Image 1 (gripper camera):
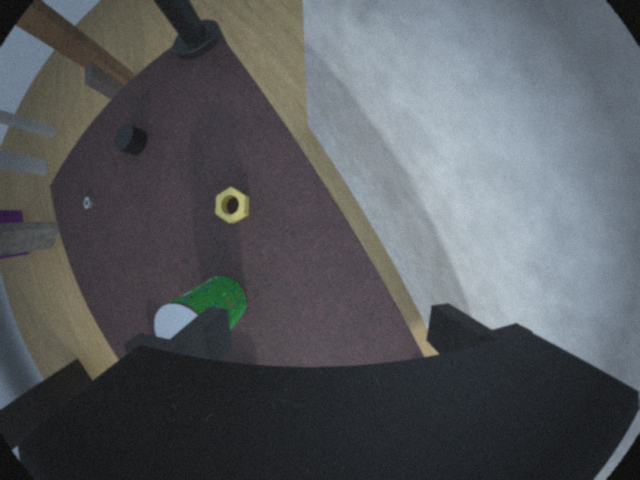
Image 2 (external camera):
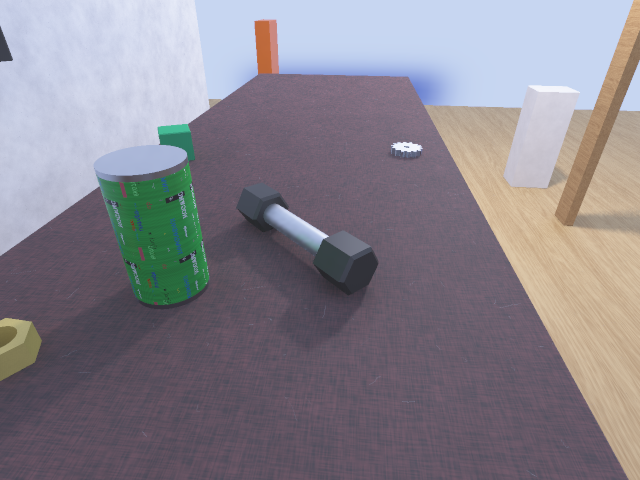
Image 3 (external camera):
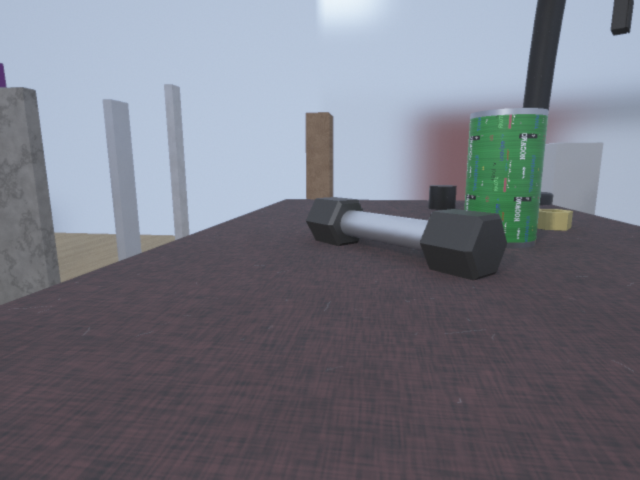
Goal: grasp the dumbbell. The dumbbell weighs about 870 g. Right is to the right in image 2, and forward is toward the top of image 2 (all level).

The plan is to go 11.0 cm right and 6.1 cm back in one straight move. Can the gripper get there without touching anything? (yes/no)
yes
